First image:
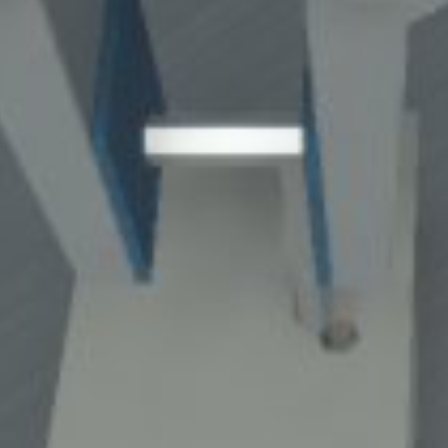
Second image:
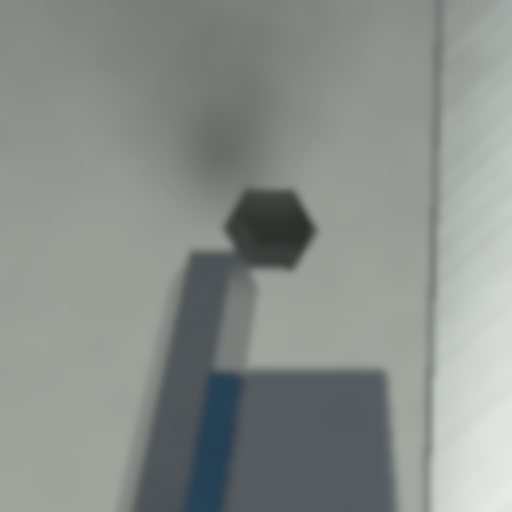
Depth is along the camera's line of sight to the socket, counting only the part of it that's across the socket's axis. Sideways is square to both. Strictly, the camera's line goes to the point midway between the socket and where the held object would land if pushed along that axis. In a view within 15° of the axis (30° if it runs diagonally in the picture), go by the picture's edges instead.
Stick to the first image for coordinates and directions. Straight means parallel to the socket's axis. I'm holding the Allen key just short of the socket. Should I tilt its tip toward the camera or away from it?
Toward the camera.
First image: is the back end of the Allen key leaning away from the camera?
no
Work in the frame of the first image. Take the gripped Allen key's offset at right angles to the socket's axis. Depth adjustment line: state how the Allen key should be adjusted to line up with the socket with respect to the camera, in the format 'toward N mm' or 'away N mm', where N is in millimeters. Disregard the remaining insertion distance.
away 1 mm
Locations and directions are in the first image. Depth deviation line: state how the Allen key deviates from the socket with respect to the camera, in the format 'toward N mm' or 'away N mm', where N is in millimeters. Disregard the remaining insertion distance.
toward 1 mm
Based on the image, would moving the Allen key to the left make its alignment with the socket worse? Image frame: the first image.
Yes
